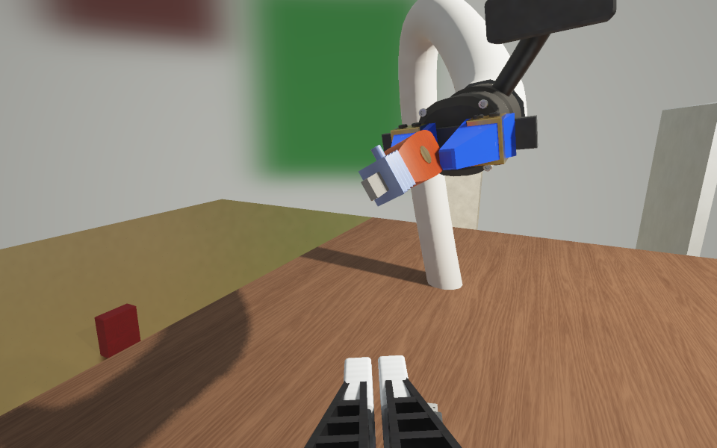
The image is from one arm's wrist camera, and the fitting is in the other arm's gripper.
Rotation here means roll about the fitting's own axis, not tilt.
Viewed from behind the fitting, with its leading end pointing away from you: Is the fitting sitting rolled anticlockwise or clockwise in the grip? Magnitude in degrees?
clockwise, 22 degrees
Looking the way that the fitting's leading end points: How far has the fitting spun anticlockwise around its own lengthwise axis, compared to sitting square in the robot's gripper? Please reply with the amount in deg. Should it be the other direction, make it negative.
-22
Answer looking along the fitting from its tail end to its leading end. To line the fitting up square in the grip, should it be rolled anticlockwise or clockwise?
anticlockwise
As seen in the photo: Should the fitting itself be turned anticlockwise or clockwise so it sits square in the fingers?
clockwise
